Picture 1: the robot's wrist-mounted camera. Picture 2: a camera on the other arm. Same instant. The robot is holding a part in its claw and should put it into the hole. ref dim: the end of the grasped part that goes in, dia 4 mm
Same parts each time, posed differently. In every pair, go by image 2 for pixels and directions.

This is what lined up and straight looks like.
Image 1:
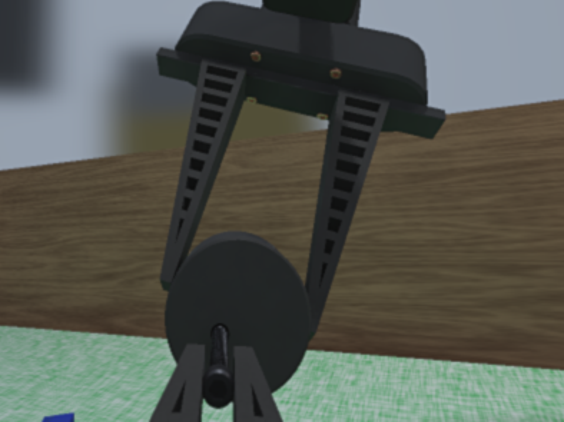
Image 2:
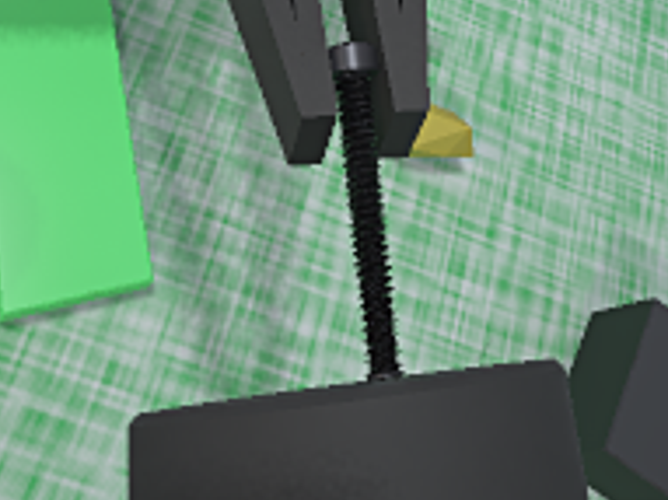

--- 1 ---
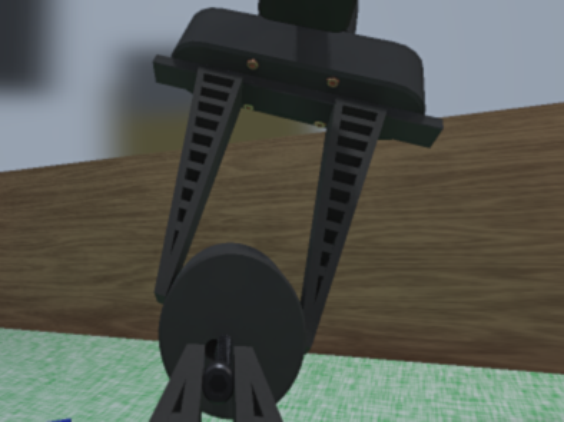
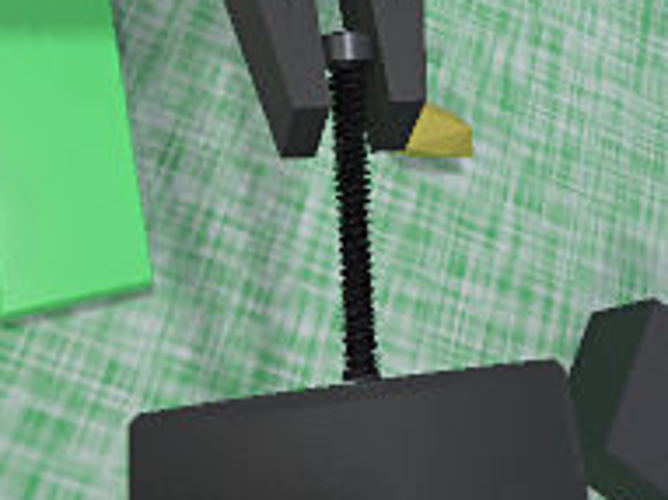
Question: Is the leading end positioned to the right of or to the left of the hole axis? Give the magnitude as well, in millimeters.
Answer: Left, 2.2 mm
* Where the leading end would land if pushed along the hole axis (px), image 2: x=362, y=383
